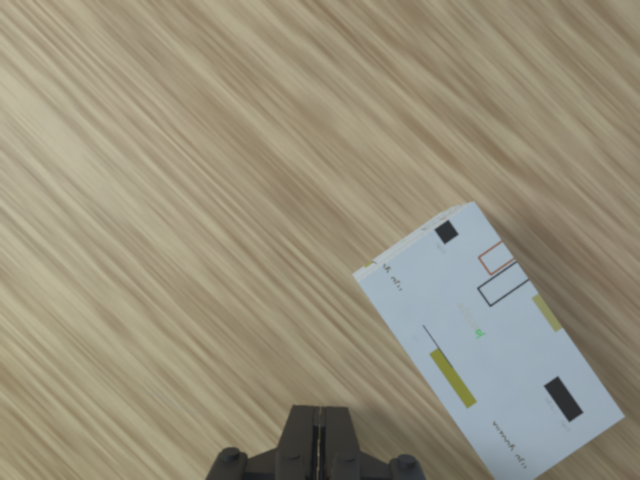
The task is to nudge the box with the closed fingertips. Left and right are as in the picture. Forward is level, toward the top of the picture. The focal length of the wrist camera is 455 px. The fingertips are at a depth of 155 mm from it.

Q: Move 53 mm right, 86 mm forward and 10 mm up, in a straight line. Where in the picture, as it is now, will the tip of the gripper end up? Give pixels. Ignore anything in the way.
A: (486, 181)

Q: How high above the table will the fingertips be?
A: 21 mm

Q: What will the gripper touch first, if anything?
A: The box
